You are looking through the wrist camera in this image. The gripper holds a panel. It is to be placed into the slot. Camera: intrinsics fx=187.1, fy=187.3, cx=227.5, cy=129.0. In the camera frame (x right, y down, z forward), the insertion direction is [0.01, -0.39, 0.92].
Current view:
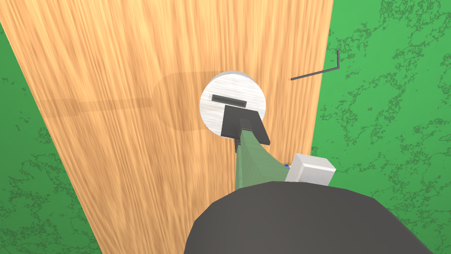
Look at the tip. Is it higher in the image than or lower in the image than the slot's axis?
lower
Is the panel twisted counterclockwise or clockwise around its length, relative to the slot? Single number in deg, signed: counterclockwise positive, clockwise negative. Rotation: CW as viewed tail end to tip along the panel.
1
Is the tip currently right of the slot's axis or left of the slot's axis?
right
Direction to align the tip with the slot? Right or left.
left
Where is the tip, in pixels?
(241, 109)
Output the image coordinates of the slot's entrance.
(229, 101)
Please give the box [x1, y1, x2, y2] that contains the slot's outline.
[213, 96, 245, 106]
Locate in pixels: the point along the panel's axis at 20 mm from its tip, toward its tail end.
(241, 113)
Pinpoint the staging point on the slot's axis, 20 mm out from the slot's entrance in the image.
(229, 105)
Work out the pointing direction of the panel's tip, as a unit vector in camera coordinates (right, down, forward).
[0.02, -0.39, 0.92]
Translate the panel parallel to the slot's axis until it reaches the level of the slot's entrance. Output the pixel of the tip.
(240, 104)
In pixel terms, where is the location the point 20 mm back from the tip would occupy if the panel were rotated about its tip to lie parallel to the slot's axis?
(242, 113)
